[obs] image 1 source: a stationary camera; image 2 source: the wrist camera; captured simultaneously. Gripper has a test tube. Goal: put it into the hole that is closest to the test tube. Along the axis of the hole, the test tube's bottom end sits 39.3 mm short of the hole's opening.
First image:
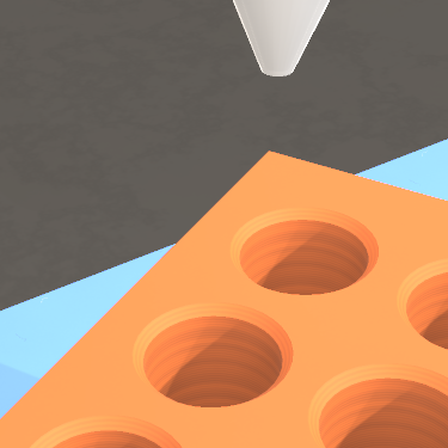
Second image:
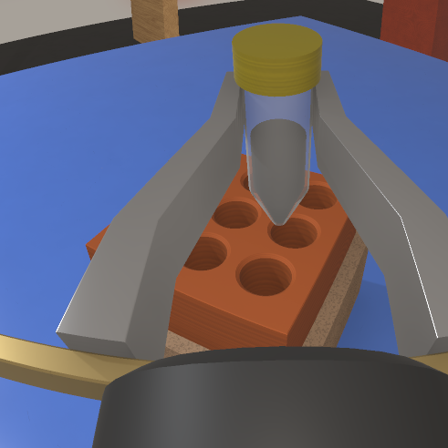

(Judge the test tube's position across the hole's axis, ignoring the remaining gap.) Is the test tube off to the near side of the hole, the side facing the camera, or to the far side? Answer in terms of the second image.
near
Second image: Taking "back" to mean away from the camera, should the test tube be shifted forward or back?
back
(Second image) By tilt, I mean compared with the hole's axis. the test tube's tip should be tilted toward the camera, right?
yes
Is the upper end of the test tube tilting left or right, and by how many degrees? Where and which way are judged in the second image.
Left, 2 degrees
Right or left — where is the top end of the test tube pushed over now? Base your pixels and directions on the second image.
It is pushed over to the left.
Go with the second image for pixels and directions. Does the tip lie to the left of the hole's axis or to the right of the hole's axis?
right
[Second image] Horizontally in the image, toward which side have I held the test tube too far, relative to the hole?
The right.
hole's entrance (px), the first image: (303, 249)
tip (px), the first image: (277, 70)
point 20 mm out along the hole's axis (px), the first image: (305, 168)
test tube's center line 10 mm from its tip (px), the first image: (279, 20)
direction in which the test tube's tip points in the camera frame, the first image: [0.03, 0.86, 0.52]
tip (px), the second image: (279, 220)
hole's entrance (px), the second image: (265, 273)
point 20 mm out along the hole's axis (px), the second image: (265, 245)
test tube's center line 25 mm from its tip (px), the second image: (278, 178)
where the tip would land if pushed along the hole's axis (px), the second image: (277, 280)
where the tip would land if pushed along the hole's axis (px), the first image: (276, 235)
